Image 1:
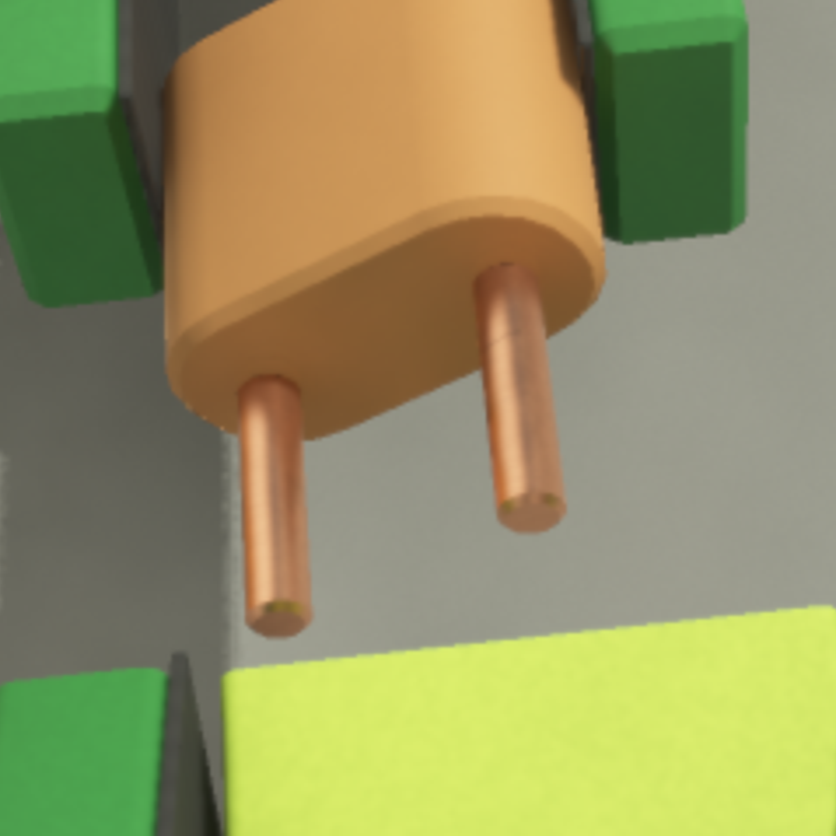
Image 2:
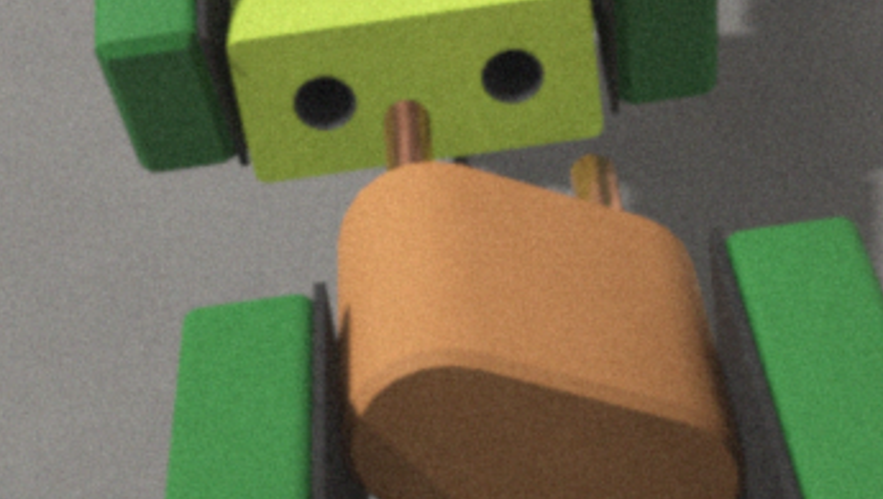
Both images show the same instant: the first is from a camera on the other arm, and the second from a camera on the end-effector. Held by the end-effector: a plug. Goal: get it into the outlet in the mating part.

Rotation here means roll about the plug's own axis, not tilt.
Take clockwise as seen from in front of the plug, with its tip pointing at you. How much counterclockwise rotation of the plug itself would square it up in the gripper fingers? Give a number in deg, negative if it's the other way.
-28.1

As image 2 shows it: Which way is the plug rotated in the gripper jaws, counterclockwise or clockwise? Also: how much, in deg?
28.1° clockwise

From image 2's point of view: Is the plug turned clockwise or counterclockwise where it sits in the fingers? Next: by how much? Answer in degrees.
28.1° clockwise
